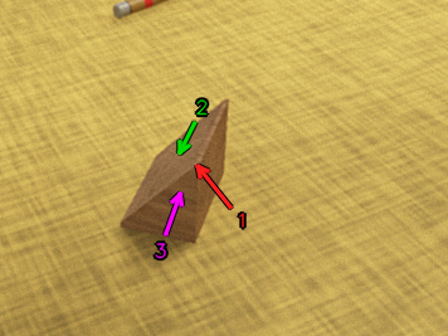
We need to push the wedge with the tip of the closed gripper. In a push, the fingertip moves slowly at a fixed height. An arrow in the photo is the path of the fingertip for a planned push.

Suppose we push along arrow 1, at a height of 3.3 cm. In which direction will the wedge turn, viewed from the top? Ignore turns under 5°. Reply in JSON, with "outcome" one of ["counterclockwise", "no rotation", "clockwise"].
{"outcome": "clockwise"}
